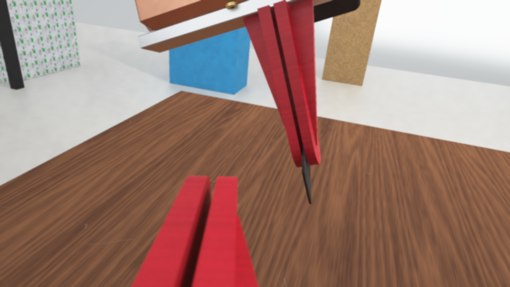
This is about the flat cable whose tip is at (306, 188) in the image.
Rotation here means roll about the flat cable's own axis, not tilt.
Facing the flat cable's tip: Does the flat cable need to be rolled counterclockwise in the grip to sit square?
yes
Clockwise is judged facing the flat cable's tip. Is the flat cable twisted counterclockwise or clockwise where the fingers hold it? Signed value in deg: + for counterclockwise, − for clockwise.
-5
